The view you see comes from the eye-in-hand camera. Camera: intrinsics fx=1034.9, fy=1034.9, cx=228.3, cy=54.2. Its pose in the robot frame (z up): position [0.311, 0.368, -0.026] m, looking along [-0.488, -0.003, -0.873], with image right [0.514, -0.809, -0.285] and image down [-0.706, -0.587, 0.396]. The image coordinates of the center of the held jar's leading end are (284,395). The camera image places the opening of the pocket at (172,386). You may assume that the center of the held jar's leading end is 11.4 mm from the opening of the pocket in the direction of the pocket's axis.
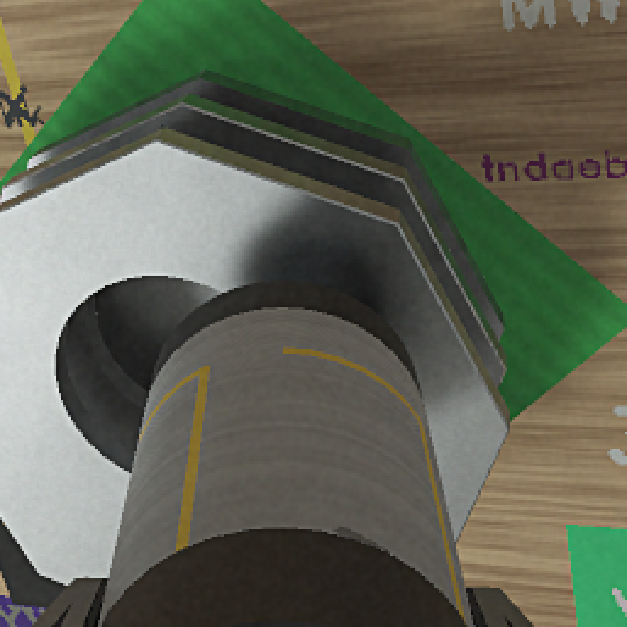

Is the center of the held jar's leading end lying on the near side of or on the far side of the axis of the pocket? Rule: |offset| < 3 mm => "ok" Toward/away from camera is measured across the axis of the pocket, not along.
Near side

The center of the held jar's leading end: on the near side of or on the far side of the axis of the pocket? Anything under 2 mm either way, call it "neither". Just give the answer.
Near side

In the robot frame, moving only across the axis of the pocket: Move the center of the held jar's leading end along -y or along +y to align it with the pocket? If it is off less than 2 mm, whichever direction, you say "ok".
+y

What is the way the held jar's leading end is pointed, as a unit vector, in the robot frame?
[-0.26, 0.11, -0.96]

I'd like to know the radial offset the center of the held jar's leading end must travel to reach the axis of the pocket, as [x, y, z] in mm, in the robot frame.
[-20.4, 12.9, 2.6]

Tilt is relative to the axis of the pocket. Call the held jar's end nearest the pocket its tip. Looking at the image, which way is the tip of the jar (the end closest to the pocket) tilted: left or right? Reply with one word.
left

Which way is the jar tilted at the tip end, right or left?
Left

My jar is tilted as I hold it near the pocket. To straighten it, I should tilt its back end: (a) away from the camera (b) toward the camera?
a

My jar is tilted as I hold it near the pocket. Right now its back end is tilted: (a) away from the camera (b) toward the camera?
b

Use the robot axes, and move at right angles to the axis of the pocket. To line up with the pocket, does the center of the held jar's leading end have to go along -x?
Yes

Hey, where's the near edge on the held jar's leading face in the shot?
(320,291)

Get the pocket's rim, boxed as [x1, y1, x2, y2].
[55, 276, 295, 489]

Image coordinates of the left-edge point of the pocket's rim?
(57,341)

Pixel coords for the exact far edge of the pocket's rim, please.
(142,478)

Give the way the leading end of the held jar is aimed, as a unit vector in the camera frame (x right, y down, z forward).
[0.05, -0.26, 0.96]

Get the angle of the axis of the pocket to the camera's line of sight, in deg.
39

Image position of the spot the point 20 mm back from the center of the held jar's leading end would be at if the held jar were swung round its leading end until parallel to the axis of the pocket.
(262,480)

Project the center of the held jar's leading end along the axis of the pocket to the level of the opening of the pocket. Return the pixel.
(295,355)

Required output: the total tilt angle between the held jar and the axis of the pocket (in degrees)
10
